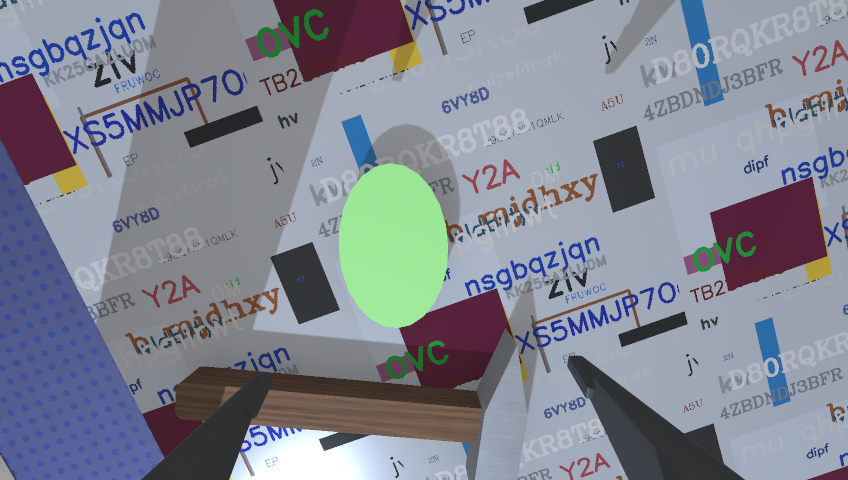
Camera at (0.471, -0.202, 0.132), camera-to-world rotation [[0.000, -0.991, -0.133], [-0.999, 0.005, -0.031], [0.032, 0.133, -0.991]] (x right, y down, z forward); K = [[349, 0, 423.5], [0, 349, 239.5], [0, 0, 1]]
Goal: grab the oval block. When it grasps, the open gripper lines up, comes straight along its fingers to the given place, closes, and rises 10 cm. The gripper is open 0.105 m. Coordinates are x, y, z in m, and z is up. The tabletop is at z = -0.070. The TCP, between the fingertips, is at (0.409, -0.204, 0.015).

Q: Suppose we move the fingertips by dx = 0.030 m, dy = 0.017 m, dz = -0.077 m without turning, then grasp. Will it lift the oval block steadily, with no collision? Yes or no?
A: Yes

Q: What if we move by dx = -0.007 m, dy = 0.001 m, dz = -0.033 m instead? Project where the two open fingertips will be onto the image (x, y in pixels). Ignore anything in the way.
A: (300, 353) and (533, 340)

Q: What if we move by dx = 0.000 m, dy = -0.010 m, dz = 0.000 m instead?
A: (301, 376) and (595, 360)
